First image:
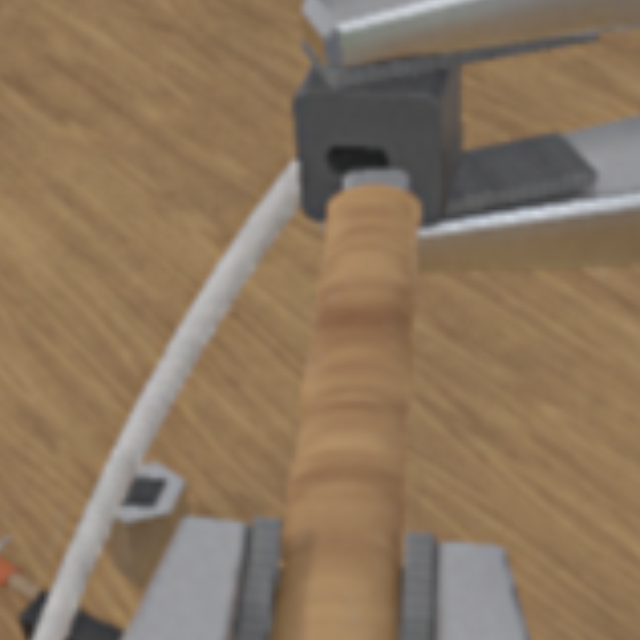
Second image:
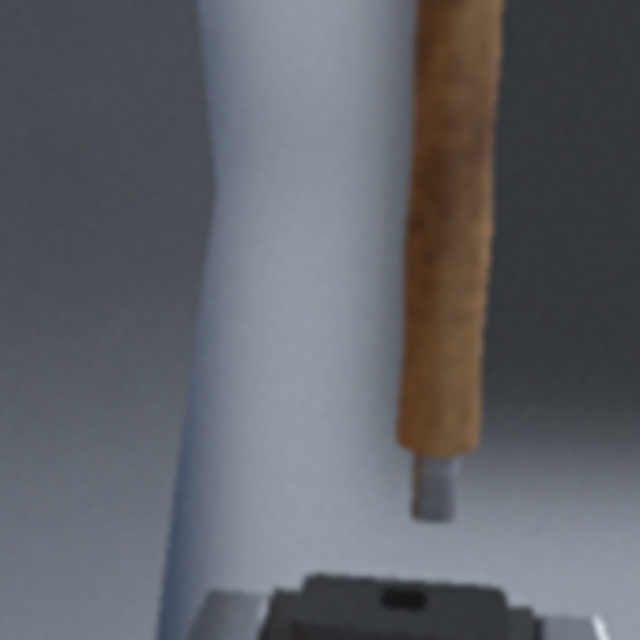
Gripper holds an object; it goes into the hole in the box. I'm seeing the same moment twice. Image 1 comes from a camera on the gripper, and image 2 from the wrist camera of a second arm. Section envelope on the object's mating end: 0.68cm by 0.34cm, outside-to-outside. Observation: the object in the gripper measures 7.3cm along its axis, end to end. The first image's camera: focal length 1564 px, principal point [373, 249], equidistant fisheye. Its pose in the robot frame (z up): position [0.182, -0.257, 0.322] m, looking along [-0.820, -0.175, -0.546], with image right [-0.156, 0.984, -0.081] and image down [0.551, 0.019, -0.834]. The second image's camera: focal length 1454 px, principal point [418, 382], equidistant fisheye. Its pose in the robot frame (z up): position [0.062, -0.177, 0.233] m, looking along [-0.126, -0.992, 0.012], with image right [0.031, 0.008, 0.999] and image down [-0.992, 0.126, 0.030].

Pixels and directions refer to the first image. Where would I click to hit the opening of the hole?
[357, 160]
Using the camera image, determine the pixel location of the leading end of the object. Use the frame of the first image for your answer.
[376, 183]
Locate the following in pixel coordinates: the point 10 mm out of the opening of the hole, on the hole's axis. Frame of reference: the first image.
[339, 203]
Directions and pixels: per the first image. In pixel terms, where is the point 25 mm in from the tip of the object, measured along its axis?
[364, 315]
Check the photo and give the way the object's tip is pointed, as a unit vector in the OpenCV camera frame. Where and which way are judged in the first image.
[0.05, -0.54, 0.84]
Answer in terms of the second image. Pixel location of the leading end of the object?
[433, 509]
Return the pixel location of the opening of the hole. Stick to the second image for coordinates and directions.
[403, 599]
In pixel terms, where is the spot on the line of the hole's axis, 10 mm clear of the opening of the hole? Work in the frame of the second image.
[412, 477]
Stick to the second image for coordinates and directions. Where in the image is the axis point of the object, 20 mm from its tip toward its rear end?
[446, 252]
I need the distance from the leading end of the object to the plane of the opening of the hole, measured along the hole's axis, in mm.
8.3
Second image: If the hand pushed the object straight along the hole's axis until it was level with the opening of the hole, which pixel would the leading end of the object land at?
[425, 613]
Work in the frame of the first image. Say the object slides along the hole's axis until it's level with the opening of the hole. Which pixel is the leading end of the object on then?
[390, 148]
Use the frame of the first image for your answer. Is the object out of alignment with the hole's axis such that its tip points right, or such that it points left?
left
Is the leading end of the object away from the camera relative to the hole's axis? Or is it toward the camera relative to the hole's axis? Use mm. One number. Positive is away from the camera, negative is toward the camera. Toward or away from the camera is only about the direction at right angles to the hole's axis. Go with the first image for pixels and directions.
-3.1
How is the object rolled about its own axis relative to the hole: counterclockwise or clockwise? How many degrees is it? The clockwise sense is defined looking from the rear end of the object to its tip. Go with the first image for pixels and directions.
0.0 deg
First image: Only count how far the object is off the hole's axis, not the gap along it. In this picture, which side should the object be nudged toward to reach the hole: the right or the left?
It should be nudged toward the left.
